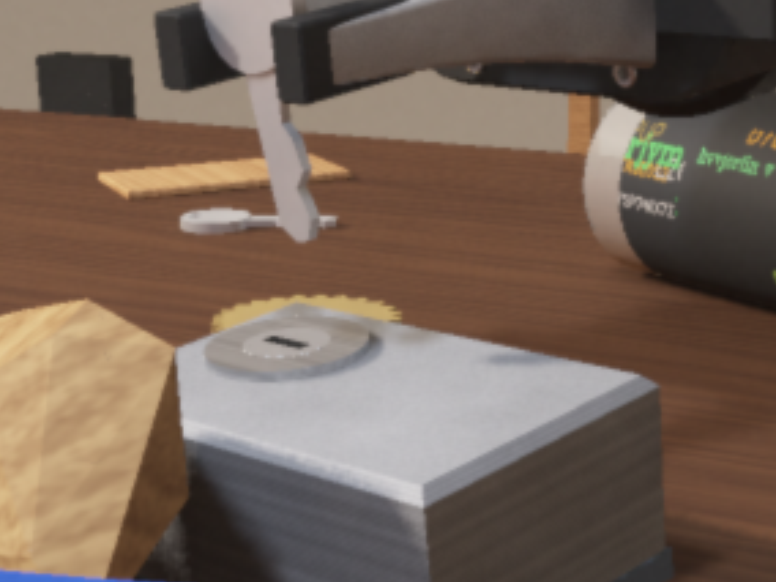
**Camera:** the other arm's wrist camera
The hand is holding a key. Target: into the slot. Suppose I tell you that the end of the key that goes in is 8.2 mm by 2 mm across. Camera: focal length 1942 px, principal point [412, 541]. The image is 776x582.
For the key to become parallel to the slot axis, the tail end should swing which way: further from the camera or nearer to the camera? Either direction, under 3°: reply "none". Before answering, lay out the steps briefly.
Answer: If it were straight, the key would be seen about 75° from end-on
It's seen about 85° from end-on
Its tail end leans 85 - 75 = 10° further from the camera, so its leading end points nearer to the camera
Answer: Nearer
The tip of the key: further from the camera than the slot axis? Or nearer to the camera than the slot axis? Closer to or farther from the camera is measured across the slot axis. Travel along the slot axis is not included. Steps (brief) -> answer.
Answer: Leading end at [307, 240], slot at [286, 342]
Gap along the axis ≈ 18.1 mm
Pushed straight in, it lands at [319, 352]
Its miss has a component of 13.4 px nearer to the camera
Scale that way ≈ 2.02 px/mm
Offset = 13.4 / 2.02 = 6.6 mm
Answer: Nearer
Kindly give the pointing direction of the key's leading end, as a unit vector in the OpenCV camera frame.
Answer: [0.21, 0.95, 0.24]
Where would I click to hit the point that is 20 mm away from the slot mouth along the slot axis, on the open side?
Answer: [272, 220]
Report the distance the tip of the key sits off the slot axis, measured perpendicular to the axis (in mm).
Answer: 8.3 mm
